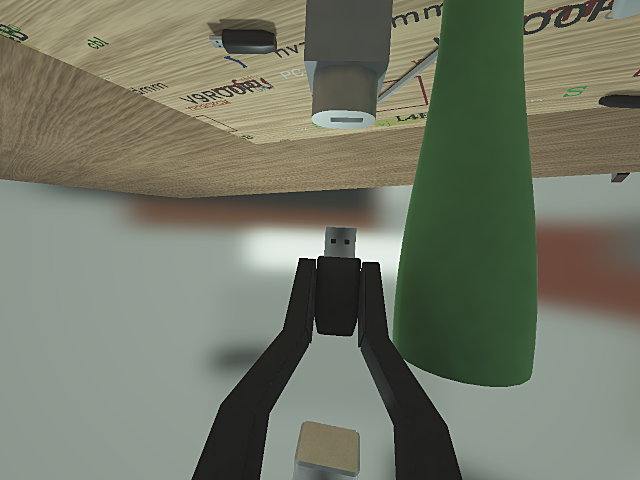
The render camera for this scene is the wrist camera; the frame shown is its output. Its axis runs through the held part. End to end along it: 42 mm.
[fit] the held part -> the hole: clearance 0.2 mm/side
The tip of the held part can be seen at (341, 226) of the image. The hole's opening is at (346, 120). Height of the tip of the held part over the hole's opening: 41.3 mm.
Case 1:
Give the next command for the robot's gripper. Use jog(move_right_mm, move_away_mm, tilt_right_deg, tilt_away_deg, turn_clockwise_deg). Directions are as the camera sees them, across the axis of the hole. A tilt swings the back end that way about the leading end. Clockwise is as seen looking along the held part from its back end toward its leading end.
jog(0.0, 0.0, 0, 0, 0)
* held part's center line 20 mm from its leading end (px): (338, 277)
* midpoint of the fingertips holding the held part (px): (338, 272)
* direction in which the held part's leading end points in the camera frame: [0.05, -1.00, -0.04]
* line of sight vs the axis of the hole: 69.9 degrees
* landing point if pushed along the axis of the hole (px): (346, 120)
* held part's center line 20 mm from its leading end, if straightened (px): (338, 277)
